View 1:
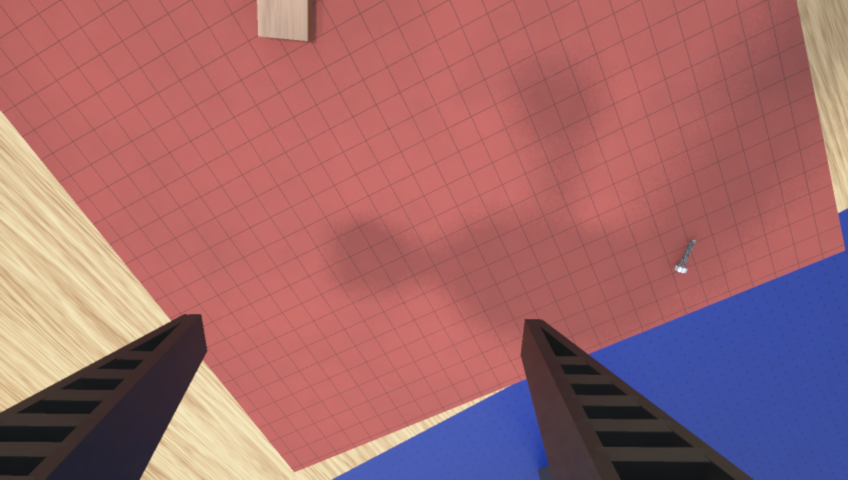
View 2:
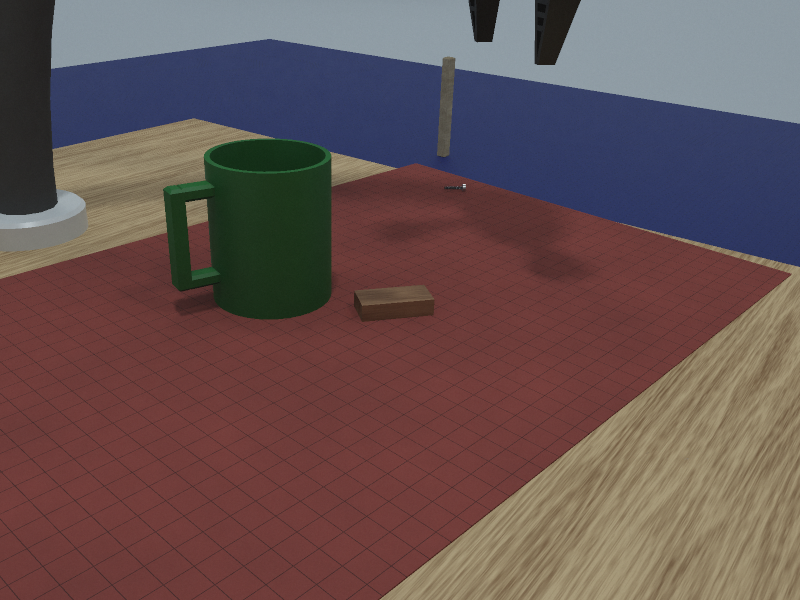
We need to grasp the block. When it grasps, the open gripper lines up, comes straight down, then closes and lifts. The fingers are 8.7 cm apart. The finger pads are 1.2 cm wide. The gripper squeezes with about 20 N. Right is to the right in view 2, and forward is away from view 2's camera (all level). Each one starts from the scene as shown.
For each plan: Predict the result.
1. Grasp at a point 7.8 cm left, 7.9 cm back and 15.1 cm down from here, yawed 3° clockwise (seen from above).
It's held firmly, and lifts cleanly.
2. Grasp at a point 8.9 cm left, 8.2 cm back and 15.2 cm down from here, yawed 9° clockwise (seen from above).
It's held firmly, and lifts cleanly.
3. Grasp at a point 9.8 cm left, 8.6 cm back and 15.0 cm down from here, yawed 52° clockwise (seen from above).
It slips out as the fingers close.
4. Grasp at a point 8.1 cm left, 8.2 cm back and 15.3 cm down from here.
It's held firmly, and lifts cleanly.
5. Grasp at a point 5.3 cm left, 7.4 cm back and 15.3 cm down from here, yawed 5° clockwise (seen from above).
It's held firmly, and lifts cleanly.
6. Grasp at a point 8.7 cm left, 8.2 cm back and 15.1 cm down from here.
It's held firmly, and lifts cleanly.
